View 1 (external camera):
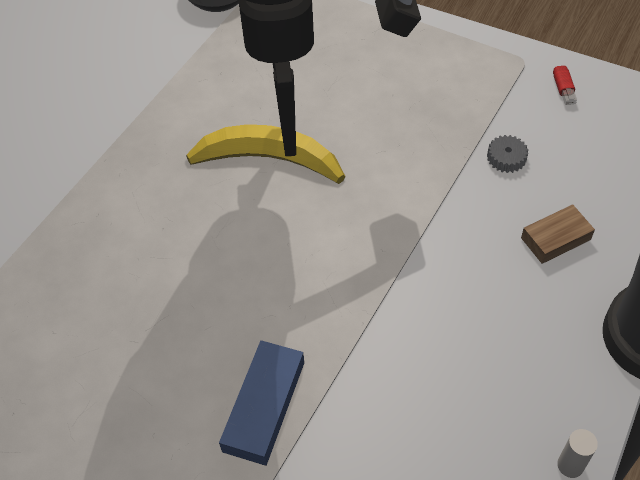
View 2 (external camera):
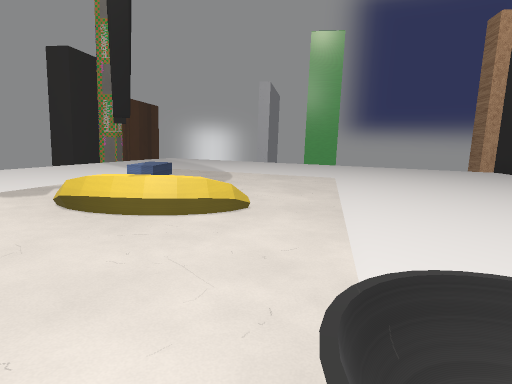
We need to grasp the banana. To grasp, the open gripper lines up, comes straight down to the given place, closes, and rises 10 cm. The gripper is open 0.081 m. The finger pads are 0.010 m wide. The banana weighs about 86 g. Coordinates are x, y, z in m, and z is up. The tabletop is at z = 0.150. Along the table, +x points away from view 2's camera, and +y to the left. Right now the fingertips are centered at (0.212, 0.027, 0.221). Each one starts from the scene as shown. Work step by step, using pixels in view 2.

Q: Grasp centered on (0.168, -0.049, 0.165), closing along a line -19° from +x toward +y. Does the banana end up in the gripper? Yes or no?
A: Open fingertips: (174, 213) and (230, 194)
Their height above the table: 0.015 m
Way in: a finger hits the banana at (227, 183).
Answer: No

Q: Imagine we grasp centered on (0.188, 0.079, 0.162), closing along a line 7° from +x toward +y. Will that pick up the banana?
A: Open fingertips: (65, 188) and (4, 206)
Their height above the table: 0.012 m
Way in: clear.
The fingers overlap it by 0.003 m from their tips.
They meet a corner or a slope.
That's too steep for friction to hold.
Answer: No

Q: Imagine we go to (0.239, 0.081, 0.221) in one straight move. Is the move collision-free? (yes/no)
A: Path of the gripper's tip: (120, 120) to (72, 121)
Height above the table: 0.071 m to 0.071 m
Nothing is in the way.
Answer: yes

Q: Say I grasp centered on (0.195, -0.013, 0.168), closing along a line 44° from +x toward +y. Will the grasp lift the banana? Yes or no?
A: Open fingertips: (142, 184) and (195, 197)
Their height above the table: 0.018 m
Way in: clear.
The fingers overlap it by 0.011 m from their tips.
They meet a corner or a slope.
That's too steep for friction to hold.
Answer: No
